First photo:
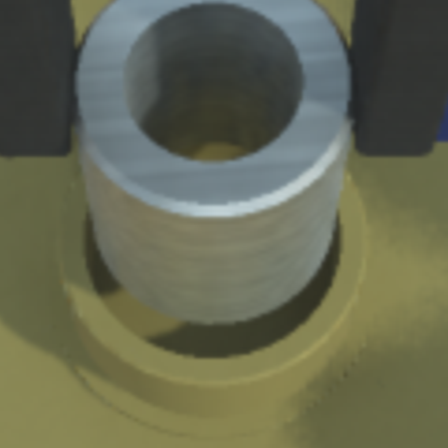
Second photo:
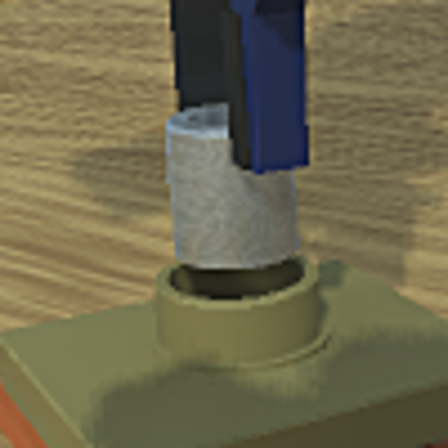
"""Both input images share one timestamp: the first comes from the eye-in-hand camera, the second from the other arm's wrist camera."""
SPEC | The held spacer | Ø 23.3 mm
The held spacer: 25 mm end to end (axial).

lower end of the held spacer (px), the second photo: (236, 248)
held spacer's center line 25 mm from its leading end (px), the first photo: (213, 81)
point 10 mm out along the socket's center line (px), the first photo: (212, 193)

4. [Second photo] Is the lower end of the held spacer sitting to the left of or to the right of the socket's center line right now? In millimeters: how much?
right, 0.4 mm

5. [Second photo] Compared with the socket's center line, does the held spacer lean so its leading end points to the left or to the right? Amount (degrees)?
0 degrees
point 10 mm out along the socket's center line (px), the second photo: (233, 223)
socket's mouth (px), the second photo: (236, 274)
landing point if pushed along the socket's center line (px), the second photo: (238, 274)
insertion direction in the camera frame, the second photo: [0.09, 0.97, 0.23]
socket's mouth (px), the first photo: (212, 236)
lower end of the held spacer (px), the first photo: (213, 210)
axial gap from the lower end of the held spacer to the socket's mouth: 5.2 mm
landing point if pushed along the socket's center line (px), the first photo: (213, 232)
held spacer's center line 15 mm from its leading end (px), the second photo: (232, 170)
